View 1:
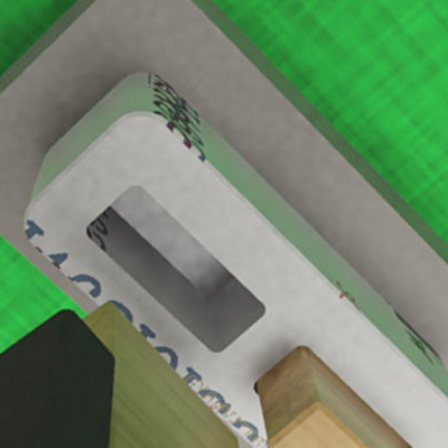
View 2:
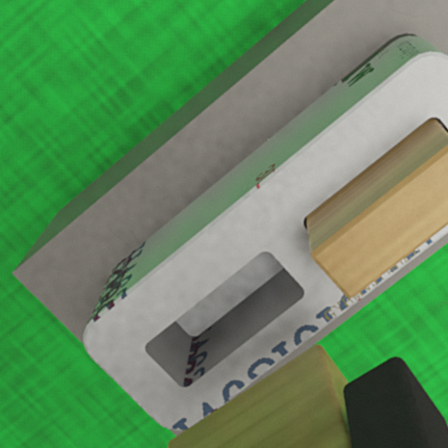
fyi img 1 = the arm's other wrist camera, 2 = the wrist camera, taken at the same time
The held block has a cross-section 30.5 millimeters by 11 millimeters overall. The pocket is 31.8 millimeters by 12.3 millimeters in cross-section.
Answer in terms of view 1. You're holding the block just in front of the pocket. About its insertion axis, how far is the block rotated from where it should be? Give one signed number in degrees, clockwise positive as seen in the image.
+6.4°
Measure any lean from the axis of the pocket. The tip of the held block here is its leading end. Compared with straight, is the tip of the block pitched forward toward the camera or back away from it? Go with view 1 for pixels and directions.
The tip is pitched forward toward the camera.
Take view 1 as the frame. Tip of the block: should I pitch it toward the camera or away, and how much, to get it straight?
Away, 4.1°
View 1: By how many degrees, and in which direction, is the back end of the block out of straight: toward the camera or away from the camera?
4.1°, away from the camera
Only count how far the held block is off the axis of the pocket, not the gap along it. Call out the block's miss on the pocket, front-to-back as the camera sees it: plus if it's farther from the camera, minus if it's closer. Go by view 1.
+7.4 mm
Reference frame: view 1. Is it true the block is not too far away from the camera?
No
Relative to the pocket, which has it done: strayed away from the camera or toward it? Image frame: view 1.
away
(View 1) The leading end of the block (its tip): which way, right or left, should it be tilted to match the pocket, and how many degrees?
Right, 2.7°
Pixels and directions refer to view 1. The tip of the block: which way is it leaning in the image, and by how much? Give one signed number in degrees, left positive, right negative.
2.7°
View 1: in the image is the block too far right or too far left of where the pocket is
too far left
